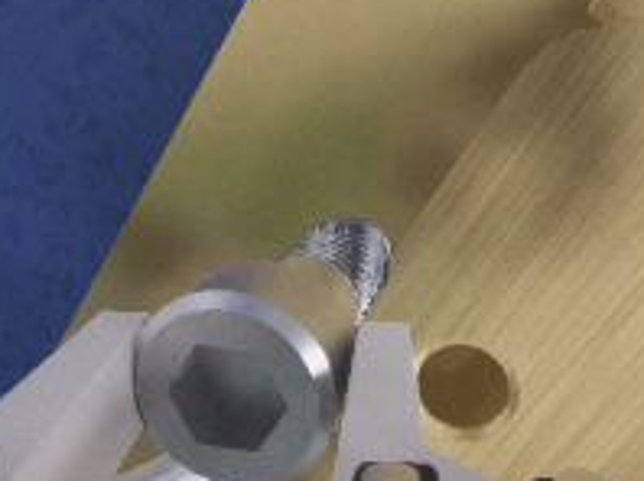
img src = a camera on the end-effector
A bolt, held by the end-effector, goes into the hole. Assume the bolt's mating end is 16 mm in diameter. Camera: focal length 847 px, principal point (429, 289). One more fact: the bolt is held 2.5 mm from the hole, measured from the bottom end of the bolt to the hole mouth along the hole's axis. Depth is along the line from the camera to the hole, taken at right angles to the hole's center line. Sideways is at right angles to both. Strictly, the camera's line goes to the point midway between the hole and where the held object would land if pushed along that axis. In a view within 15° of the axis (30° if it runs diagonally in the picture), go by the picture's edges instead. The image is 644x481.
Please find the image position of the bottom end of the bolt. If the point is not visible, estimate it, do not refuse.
(350, 257)
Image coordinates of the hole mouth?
(461, 390)
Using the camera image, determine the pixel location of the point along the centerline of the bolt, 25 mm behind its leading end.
(309, 304)
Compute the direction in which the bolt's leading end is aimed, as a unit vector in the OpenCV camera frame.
[0.16, -0.31, 0.94]
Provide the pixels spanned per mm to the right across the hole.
5.4
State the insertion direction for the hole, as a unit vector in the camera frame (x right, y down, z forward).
[0.17, -0.32, 0.93]
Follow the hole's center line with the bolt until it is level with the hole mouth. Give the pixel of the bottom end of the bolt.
(353, 253)
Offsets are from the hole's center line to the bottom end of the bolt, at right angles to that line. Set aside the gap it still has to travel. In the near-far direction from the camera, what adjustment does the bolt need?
Move it farther from the camera.
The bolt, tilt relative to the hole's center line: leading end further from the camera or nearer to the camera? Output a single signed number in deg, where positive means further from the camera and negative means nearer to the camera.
1
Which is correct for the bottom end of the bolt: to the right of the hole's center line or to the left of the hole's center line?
left
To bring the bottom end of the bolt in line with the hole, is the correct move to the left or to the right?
right
